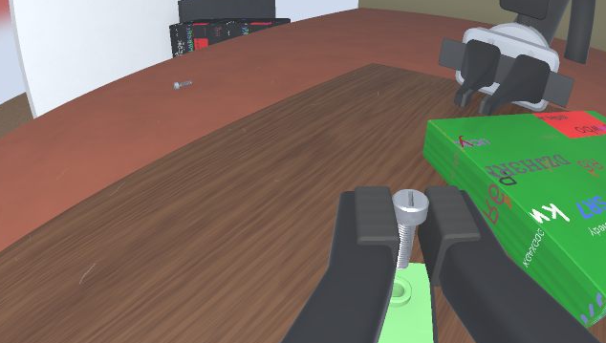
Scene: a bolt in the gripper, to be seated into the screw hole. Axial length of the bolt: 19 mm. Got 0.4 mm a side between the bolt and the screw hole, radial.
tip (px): [400, 264]
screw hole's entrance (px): [395, 288]
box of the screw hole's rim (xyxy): [386, 281, 404, 295]
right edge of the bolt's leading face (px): [408, 265]
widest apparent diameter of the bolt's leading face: 17 px
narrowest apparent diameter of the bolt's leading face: 12 px
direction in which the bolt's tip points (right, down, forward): [-0.01, 0.87, 0.49]
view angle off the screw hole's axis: 39°
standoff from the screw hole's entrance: 10 mm
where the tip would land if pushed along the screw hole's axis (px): [395, 288]
